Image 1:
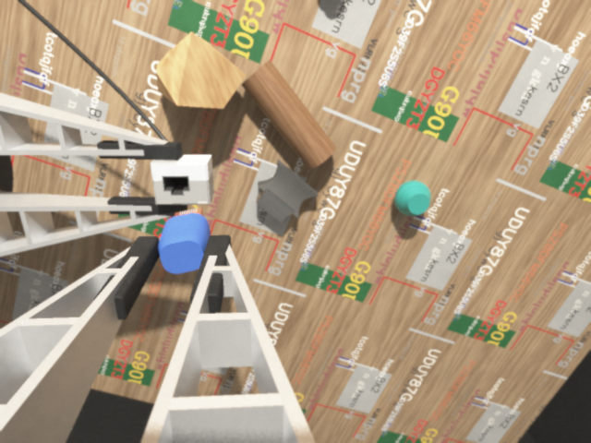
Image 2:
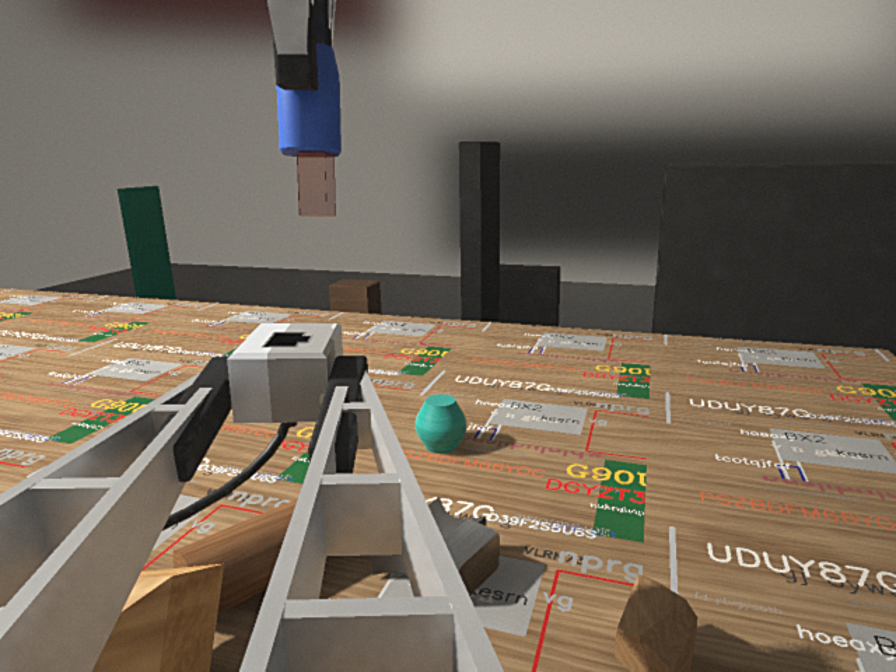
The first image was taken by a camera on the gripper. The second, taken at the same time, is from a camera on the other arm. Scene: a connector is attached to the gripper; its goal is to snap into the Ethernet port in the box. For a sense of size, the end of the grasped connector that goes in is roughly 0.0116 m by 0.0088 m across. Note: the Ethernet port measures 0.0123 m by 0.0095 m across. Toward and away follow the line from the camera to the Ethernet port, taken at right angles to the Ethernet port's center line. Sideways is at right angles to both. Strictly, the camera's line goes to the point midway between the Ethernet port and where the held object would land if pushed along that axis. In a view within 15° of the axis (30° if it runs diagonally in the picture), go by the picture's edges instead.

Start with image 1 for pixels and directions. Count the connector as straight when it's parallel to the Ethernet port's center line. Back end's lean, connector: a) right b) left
a
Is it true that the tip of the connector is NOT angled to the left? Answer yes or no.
no
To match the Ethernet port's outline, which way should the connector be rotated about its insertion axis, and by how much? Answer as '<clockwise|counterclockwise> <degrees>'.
clockwise 9.6
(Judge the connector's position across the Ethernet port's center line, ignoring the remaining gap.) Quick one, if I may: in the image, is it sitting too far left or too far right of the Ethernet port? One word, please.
right
